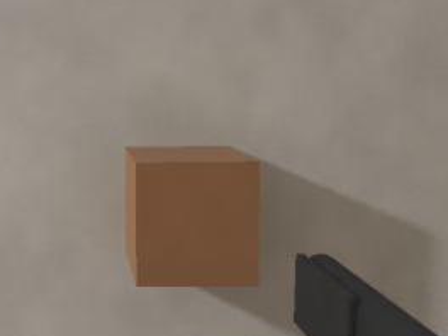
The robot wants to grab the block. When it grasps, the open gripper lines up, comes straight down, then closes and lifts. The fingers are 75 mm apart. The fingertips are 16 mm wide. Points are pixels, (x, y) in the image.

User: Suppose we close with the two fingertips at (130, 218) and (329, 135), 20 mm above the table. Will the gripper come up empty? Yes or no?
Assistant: Yes
